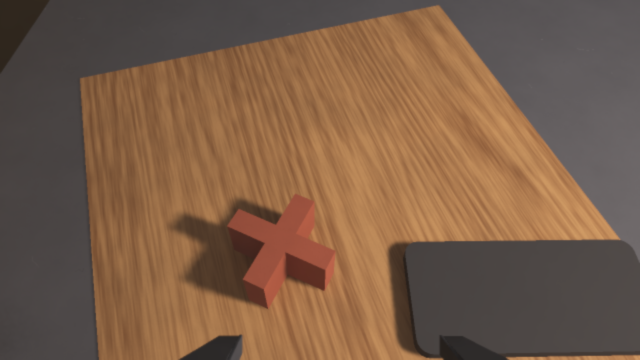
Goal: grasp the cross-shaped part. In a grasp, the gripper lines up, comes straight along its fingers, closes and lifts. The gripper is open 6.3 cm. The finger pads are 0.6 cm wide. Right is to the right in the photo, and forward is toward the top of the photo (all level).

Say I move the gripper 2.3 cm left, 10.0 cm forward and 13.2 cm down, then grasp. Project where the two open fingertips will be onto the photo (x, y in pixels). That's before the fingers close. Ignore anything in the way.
[246, 248] and [340, 249]

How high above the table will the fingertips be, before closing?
2.0 cm

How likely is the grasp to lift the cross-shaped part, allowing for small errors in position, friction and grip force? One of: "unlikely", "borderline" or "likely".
likely
